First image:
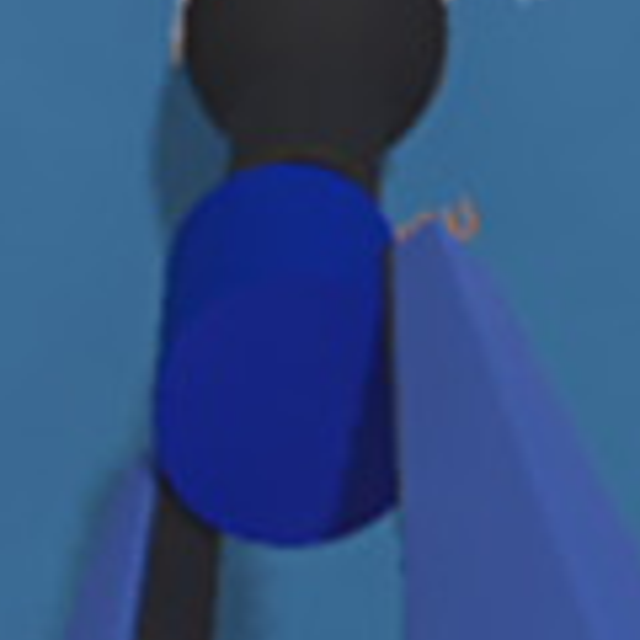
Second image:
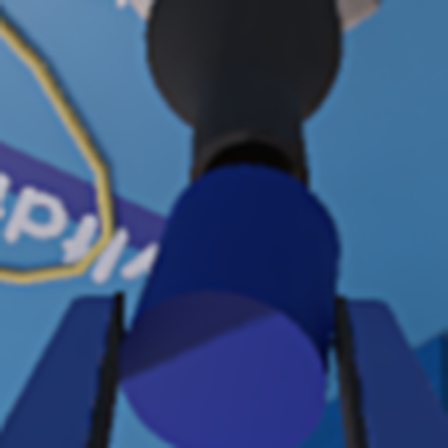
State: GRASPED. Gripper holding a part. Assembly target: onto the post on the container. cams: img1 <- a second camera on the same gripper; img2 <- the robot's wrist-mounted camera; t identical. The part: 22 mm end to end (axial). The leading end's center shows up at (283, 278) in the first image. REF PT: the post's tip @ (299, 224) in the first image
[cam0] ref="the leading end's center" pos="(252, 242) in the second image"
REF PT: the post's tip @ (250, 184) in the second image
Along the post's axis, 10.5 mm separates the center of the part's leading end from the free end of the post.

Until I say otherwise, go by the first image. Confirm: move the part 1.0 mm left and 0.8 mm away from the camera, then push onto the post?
Not yet. That move goes the wrong way. Swing the part's back end 5° left and 8° away from the camera, pivoting on its leading end. Shift the part 1.0 mm right and 0.8 mm away from the camera. Then push it straight on.
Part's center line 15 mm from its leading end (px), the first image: (291, 363)
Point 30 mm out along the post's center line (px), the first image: (283, 436)
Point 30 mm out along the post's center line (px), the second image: (256, 344)
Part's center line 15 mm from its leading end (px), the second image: (232, 329)
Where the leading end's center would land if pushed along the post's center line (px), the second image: (250, 193)
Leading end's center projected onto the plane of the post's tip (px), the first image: (289, 215)

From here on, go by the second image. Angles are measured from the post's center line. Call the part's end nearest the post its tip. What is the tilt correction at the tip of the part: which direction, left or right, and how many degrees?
Left, 9°

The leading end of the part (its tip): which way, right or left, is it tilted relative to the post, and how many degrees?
Right, 9°
